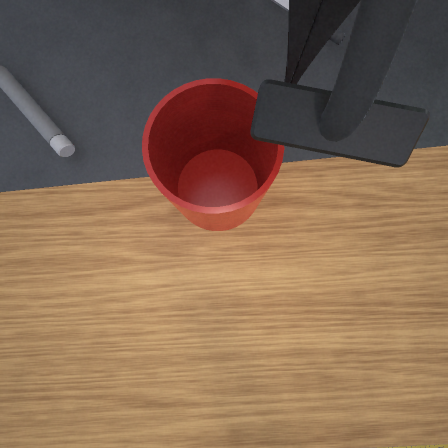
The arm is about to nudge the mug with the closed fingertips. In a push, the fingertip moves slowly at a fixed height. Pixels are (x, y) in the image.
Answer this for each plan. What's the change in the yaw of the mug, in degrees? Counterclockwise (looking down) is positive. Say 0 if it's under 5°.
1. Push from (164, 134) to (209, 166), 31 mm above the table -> 0
